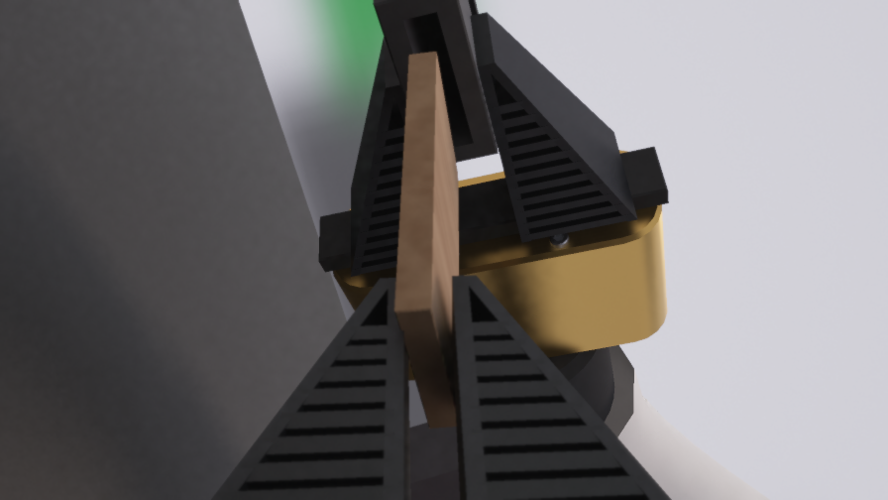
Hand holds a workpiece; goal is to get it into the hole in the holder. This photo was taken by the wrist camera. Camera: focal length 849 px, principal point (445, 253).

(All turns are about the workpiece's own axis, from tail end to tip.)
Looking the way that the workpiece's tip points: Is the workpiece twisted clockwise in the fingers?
No
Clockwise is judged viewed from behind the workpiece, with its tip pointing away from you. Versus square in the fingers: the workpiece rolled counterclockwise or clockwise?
Counterclockwise
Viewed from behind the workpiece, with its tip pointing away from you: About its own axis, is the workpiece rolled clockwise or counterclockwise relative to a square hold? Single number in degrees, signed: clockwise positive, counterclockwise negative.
-8
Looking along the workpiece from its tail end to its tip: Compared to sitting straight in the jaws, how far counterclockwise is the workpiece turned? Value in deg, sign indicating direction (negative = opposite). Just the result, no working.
8
